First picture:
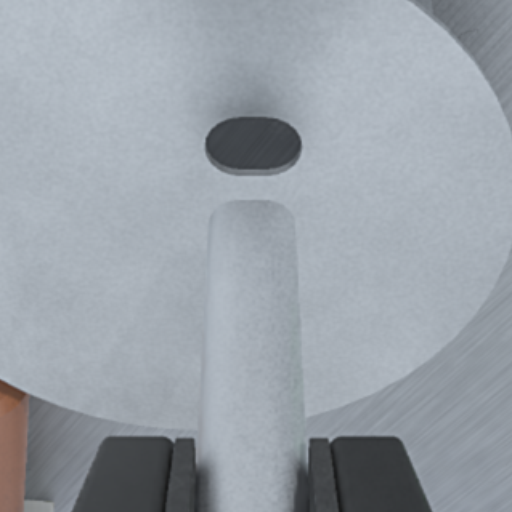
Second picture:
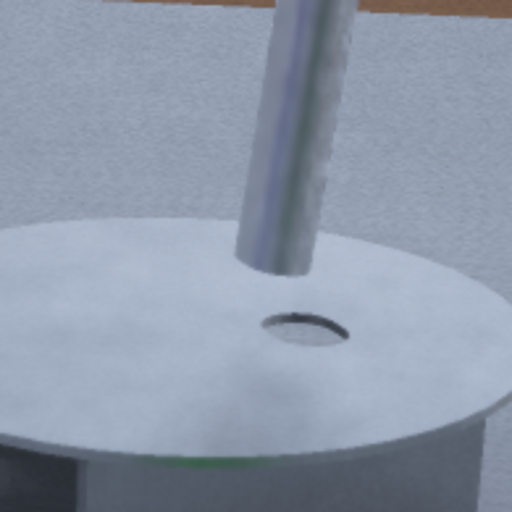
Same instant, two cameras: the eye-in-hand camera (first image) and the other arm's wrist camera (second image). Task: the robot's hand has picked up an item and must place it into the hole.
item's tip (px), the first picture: [251, 226]
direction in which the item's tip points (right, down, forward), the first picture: [0.00, -0.60, 0.80]
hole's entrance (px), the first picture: [253, 147]
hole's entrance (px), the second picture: [305, 329]
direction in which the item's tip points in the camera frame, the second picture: [-0.10, 0.93, 0.34]
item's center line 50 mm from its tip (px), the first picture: [251, 487]

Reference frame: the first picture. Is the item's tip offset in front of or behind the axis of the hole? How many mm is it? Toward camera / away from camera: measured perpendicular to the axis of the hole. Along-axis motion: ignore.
behind, 5.9 mm

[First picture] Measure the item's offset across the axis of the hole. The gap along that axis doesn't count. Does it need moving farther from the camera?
No.

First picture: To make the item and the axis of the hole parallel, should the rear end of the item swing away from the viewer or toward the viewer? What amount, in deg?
away, 6.9°

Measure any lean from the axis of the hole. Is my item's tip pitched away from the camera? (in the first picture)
Yes.
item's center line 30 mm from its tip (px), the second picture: [308, 53]
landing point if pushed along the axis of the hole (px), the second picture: [267, 334]

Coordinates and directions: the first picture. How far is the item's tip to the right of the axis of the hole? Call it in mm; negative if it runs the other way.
-0.1
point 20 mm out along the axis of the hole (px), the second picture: [313, 195]
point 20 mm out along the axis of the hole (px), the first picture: [252, 240]
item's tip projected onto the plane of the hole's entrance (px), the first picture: [252, 178]
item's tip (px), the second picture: [271, 262]
